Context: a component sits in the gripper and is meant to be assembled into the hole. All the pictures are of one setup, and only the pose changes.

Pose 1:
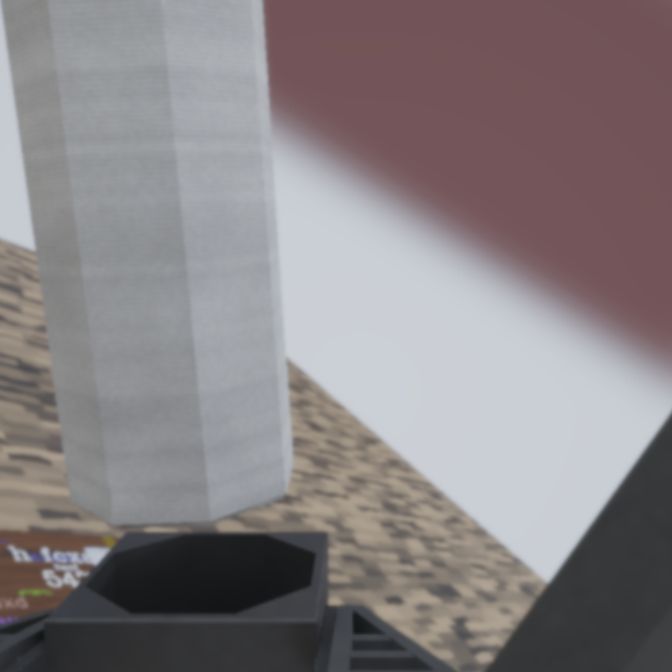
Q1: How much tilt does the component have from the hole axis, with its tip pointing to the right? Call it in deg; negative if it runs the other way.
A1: +4
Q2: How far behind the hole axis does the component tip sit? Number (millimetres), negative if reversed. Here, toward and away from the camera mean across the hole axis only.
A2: -0.5
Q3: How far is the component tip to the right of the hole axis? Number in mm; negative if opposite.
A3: -2.7
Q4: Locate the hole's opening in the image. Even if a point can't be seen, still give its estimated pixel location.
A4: (206,568)
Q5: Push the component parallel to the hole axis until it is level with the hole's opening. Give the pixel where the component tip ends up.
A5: (191,571)
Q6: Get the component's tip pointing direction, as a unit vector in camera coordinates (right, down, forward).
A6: [0.04, 0.97, 0.24]
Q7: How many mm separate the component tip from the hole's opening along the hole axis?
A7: 14.6 mm

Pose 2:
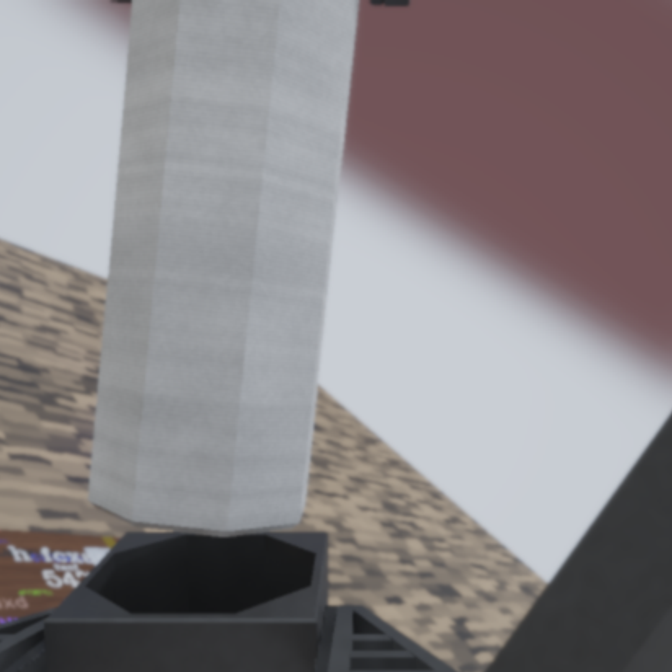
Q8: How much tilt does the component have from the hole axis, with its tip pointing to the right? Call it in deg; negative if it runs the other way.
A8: -7
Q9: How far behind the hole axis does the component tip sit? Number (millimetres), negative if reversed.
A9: +0.9
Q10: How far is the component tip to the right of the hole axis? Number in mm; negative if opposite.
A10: -0.6
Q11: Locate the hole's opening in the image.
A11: (206,568)
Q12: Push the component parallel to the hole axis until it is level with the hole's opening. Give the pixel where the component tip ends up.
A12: (203,567)
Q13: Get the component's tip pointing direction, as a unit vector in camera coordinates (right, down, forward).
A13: [-0.11, 0.99, 0.06]
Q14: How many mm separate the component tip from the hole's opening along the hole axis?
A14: 10.4 mm

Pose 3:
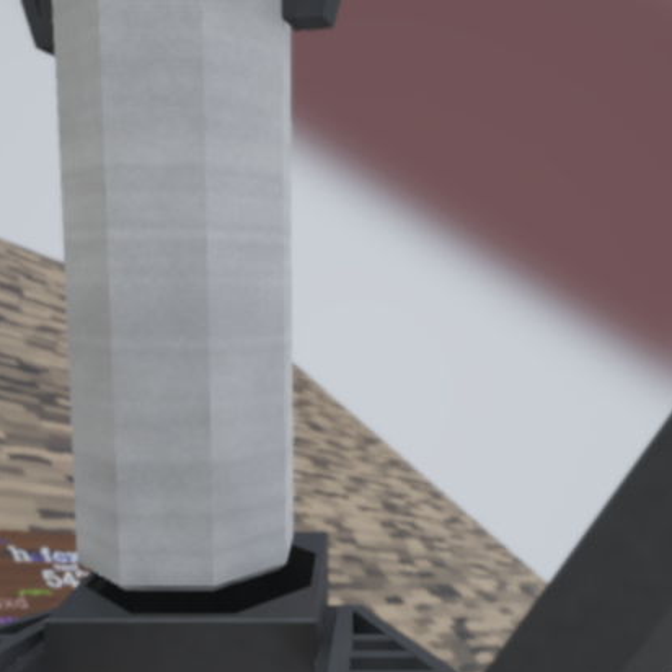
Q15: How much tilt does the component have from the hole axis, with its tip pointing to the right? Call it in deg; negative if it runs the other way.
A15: 0
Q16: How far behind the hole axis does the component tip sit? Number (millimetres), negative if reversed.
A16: +2.5
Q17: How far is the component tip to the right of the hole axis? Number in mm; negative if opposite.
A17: -2.6
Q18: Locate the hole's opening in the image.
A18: (206,568)
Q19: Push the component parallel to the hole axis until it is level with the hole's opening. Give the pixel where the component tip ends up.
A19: (191,564)
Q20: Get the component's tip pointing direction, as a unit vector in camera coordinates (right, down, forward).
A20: [-0.01, 0.99, 0.14]
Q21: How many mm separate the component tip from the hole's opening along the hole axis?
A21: 1.9 mm

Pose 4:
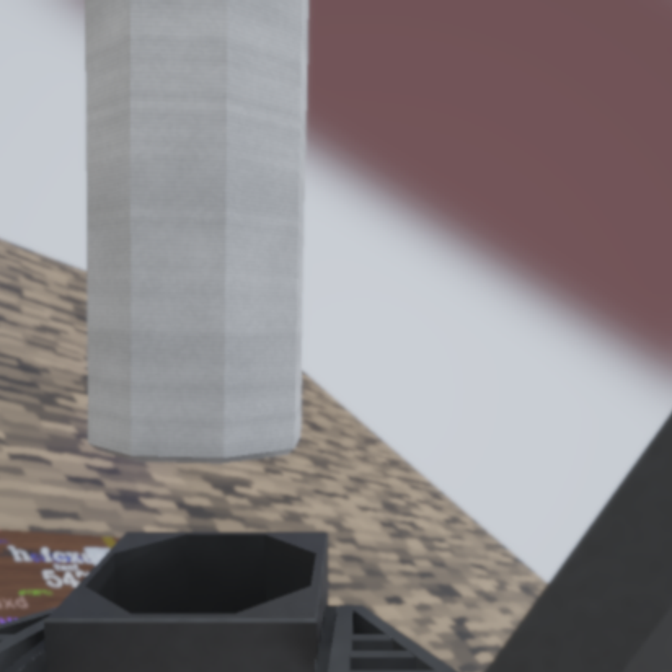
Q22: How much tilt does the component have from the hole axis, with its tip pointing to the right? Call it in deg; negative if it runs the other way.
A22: -2
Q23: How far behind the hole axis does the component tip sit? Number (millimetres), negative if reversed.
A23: +6.5
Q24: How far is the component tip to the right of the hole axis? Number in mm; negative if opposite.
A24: -0.6
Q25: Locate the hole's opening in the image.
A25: (206,568)
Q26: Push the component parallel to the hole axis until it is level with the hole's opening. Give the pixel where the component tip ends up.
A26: (203,556)
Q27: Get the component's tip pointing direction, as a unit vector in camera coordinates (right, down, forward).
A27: [-0.03, 1.00, 0.10]
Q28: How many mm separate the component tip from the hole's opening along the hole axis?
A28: 20.5 mm
